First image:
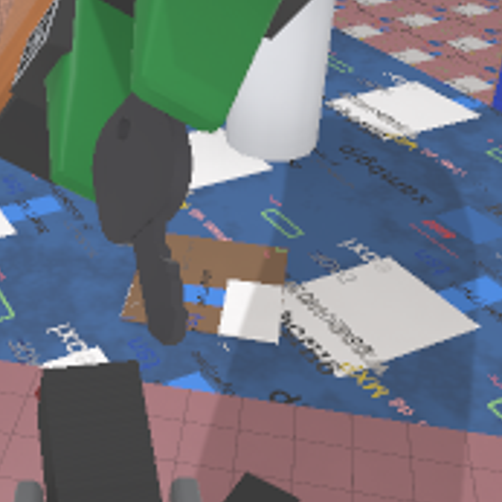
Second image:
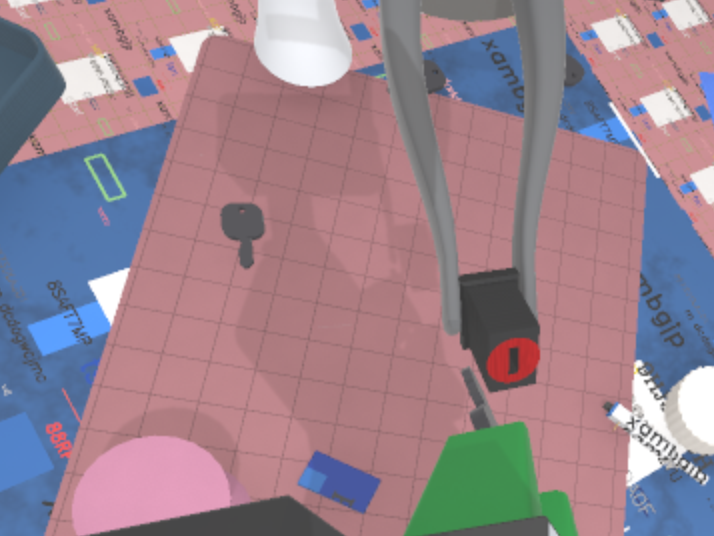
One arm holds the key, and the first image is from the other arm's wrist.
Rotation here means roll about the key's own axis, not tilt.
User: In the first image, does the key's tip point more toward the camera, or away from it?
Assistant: Toward
